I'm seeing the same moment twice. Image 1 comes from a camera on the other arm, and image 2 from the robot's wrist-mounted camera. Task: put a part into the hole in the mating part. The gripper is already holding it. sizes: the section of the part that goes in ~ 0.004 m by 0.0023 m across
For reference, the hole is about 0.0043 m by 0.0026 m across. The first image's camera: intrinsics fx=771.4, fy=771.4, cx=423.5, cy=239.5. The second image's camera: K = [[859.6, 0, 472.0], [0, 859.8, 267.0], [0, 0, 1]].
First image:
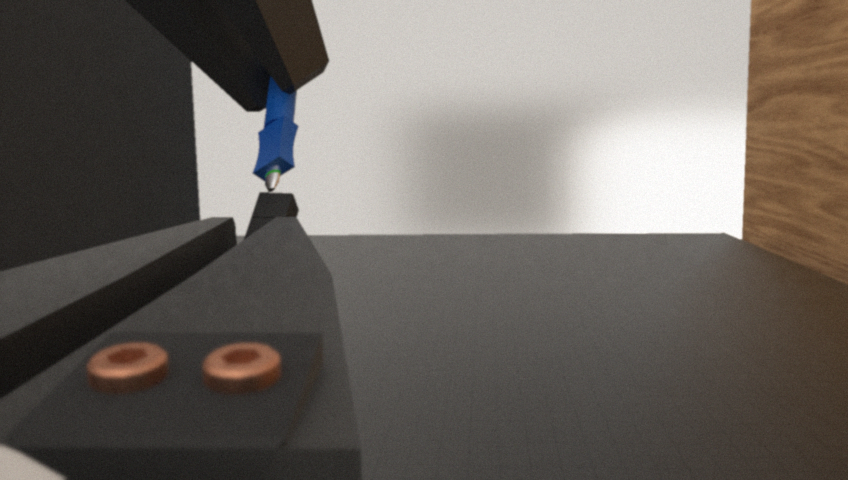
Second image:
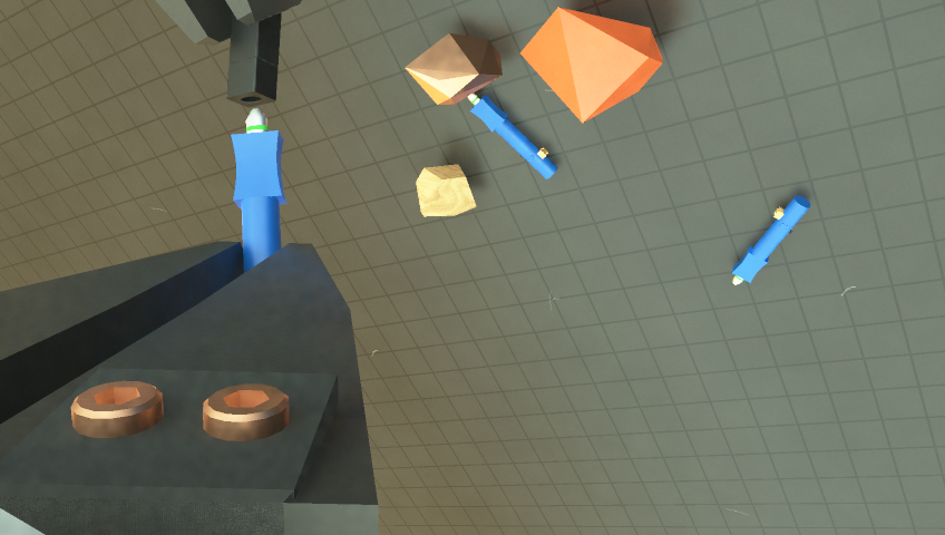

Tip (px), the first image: [271, 189]
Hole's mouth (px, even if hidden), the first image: [279, 201]
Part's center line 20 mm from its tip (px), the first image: [279, 123]
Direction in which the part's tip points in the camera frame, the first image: [0.03, 0.80, -0.60]
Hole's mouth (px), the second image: [251, 99]
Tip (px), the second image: [256, 109]
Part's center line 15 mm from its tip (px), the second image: [259, 185]
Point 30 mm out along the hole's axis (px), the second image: [240, 256]
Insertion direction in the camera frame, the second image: [0.02, -0.99, 0.16]
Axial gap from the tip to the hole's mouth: 3 mm
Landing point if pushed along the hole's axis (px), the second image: [257, 96]
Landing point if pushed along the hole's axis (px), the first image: [268, 199]
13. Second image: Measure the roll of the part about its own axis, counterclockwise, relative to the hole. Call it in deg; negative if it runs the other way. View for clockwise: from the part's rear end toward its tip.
-33
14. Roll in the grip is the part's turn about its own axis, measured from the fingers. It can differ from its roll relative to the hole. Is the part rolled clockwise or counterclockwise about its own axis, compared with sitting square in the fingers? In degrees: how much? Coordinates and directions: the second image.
0°
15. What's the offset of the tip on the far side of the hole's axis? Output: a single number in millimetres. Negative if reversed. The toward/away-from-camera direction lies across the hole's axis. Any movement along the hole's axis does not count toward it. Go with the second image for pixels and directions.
-2
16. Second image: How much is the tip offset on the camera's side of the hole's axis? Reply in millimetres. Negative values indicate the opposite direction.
2
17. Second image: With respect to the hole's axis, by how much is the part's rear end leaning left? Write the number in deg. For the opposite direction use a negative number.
-6
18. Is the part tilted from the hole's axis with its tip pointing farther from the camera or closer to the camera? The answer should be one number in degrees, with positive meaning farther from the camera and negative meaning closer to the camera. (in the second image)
7
